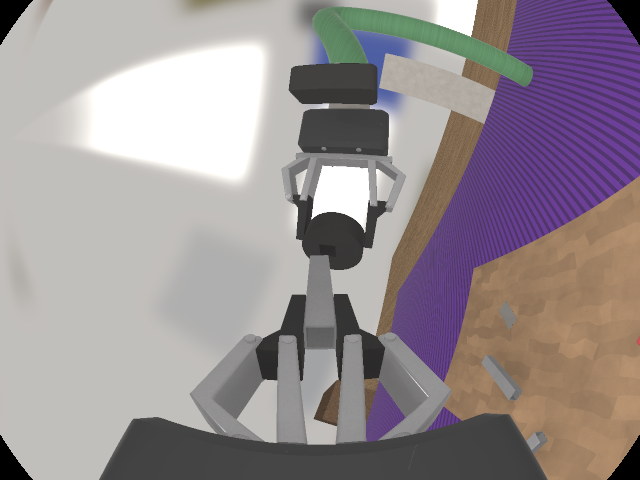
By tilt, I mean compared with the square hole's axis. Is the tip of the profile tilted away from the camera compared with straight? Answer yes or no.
yes
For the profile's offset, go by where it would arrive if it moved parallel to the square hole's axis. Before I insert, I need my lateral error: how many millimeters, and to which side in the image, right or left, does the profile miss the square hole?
3.6 mm, left
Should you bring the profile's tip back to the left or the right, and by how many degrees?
The right, 7°
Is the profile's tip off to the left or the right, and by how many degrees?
The left, 7°
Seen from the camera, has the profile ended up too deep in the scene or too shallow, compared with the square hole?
Too shallow
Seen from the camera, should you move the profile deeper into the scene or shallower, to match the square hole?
Deeper
